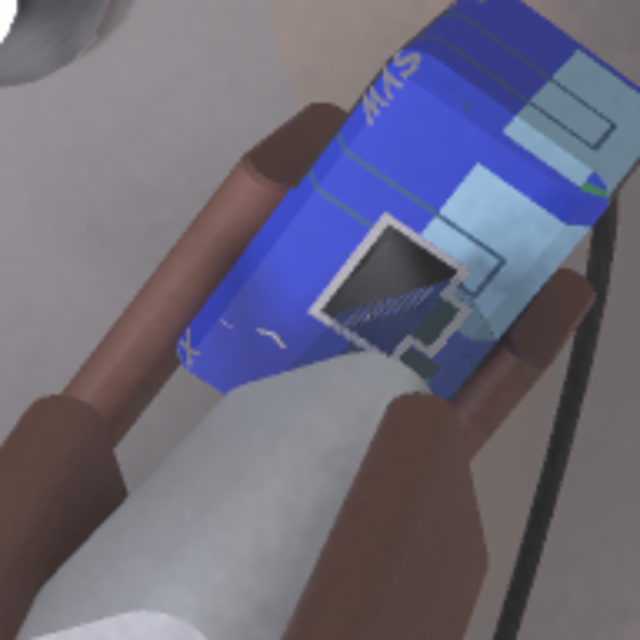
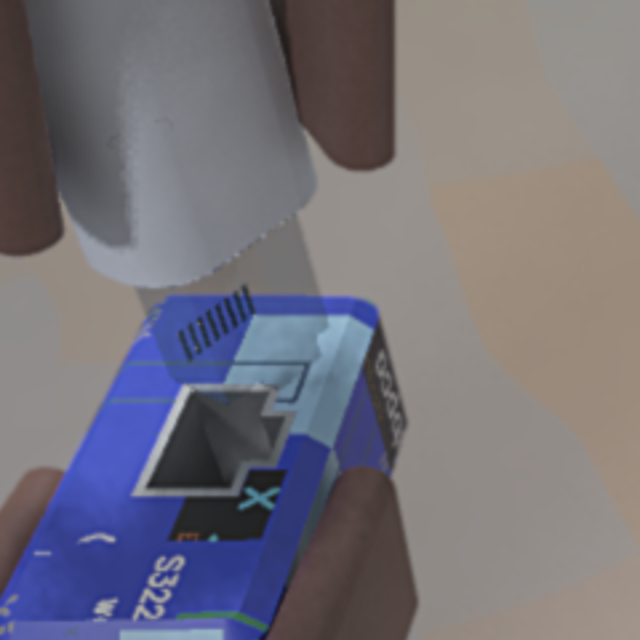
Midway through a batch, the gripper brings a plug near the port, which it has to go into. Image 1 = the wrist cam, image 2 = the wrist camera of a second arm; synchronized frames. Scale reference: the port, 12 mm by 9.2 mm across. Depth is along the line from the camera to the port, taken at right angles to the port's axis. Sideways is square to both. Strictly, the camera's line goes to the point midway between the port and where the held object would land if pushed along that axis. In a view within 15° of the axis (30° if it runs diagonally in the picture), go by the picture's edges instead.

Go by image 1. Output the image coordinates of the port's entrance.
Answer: (389, 291)

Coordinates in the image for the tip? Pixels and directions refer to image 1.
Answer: (420, 325)

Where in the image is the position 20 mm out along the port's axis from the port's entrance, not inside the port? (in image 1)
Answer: (275, 417)

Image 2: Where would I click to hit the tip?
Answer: (252, 353)

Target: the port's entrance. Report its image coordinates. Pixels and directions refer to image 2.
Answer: (209, 438)

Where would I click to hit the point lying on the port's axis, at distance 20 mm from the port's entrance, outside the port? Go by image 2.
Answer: (143, 266)

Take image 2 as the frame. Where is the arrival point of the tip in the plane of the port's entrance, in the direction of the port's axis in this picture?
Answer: (270, 405)

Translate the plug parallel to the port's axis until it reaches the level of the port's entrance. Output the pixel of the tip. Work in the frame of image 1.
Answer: (452, 287)

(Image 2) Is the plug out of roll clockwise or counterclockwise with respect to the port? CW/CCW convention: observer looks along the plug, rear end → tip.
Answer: Clockwise

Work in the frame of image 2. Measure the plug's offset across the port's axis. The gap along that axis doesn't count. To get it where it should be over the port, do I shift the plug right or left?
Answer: left

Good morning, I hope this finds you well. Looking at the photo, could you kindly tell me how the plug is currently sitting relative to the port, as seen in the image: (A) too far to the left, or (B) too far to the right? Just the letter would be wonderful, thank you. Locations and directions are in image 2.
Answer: B

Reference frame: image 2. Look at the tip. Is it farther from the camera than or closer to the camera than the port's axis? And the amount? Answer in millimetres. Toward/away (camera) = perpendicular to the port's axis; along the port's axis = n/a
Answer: Farther, 1.8 mm

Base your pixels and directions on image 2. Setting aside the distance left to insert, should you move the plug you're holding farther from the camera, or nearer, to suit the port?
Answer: Nearer

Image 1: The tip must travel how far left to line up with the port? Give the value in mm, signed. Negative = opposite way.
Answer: +3.8

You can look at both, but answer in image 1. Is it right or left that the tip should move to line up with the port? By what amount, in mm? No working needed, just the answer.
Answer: Left, 3.8 mm
